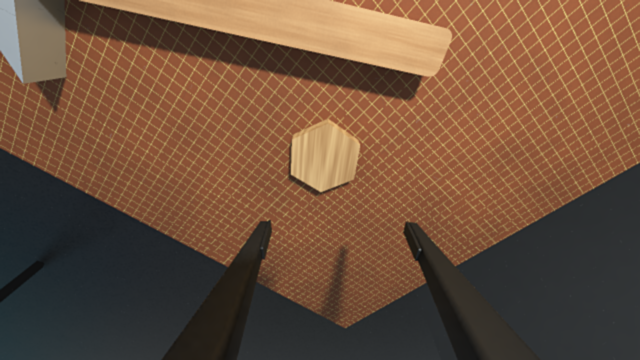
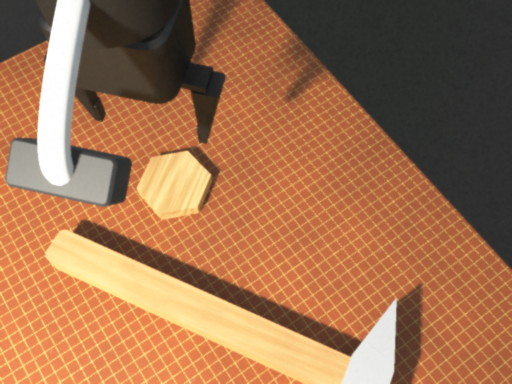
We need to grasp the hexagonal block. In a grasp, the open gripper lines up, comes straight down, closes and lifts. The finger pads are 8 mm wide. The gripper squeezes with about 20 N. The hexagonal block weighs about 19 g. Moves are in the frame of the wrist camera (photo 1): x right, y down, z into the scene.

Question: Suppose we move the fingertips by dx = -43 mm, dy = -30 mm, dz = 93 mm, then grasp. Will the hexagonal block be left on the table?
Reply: Yes

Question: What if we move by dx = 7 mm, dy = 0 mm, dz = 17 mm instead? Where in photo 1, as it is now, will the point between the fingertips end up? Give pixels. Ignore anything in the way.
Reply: (347, 220)

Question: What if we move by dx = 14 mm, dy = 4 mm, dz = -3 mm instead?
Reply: (365, 235)

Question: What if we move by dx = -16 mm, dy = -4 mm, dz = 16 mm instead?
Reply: (310, 215)

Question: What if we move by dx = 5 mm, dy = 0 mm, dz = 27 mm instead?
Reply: (341, 218)
